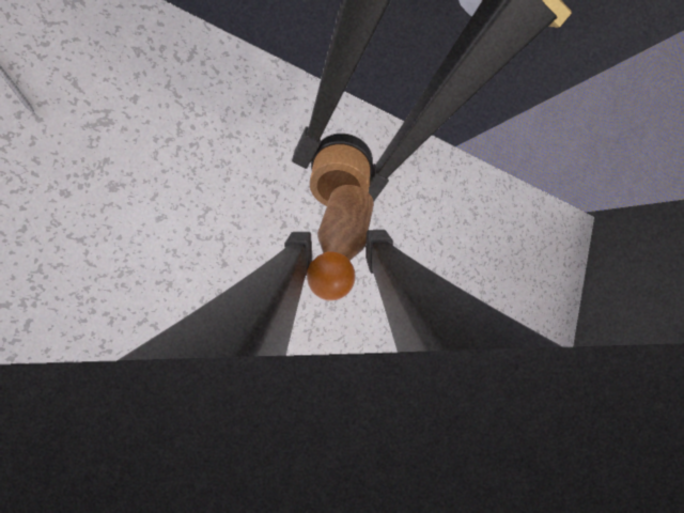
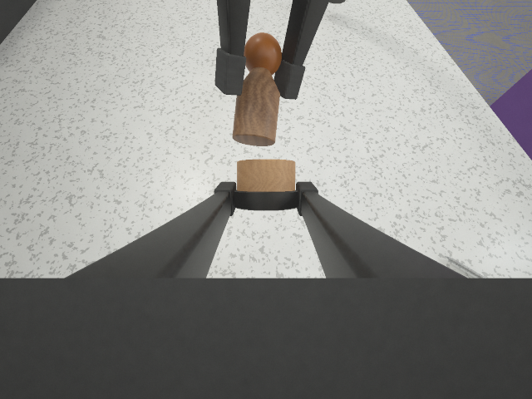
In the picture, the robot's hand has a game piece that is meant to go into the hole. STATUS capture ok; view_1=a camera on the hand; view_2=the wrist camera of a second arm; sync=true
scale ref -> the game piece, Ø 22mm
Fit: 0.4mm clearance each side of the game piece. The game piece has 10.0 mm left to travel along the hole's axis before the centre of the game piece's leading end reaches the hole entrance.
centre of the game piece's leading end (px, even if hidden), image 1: [351, 201]
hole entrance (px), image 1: [338, 188]
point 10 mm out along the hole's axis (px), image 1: [336, 201]
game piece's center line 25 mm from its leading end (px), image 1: [341, 240]
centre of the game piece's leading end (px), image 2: [253, 141]
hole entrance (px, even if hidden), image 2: [266, 161]
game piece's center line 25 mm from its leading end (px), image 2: [258, 92]
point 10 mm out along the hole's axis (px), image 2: [266, 142]
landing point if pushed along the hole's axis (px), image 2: [253, 161]
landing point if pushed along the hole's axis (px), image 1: [353, 188]

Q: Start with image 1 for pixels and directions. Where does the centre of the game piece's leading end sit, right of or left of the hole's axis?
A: right

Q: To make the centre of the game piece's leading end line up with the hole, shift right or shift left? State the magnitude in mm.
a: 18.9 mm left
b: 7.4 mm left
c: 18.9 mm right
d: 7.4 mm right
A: b

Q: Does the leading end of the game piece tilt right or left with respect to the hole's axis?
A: right

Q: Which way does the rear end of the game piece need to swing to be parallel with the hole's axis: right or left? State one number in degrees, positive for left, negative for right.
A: -7

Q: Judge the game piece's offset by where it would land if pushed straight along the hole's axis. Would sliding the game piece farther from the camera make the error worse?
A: No

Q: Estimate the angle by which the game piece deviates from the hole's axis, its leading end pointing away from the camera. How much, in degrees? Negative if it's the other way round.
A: -1

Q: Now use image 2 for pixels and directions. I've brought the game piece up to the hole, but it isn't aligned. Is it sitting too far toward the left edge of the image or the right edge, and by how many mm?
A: The left edge, 6.4 mm
